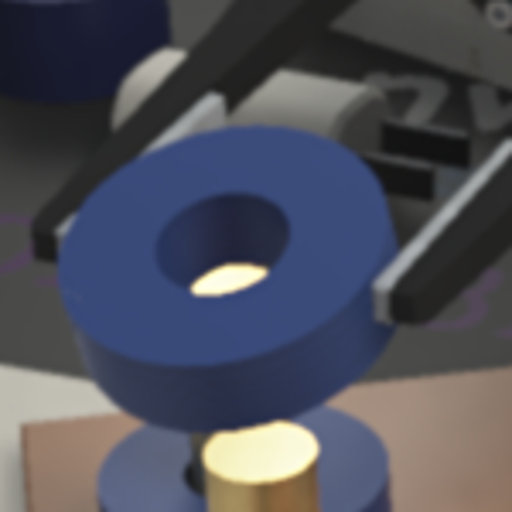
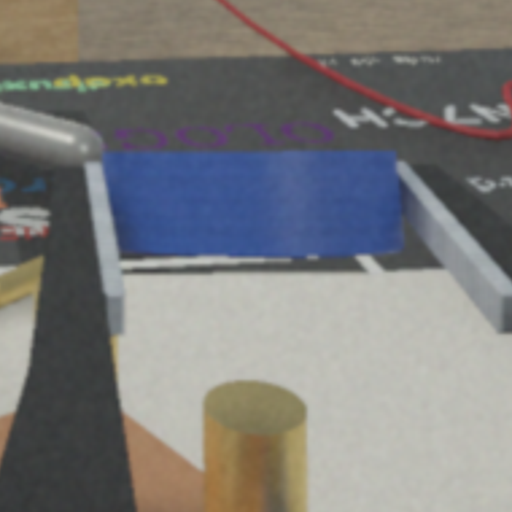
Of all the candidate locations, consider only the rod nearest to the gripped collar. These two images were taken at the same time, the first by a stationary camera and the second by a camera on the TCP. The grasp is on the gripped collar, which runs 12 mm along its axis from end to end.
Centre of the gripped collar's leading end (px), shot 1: [243, 311]
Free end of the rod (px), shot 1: [259, 451]
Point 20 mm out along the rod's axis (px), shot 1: [249, 312]
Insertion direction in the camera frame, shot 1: [0.02, 0.91, 0.42]
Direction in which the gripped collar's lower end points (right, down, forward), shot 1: [0.13, 0.73, 0.67]
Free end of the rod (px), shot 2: [254, 406]
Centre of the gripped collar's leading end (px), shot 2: [251, 247]
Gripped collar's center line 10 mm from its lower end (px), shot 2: [247, 170]
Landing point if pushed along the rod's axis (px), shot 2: [251, 399]
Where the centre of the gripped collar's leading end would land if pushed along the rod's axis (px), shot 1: [254, 458]
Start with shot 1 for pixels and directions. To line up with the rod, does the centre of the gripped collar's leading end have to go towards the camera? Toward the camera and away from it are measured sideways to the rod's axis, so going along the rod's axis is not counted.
No
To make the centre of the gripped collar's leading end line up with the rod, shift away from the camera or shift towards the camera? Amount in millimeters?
Away, 1.5 mm
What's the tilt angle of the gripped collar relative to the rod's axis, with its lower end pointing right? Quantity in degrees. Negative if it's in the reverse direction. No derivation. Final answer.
9
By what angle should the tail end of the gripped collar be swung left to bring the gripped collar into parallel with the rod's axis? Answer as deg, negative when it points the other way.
-9
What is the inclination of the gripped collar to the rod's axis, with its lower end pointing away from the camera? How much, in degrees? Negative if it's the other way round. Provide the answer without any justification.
16
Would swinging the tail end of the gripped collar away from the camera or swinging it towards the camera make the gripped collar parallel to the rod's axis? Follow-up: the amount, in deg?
Away, 16°
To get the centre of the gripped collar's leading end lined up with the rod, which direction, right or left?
Right
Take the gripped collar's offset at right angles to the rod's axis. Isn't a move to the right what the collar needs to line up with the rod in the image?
Yes
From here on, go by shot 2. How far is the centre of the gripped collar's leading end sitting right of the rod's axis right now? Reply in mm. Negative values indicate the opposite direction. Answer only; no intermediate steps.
-0.4
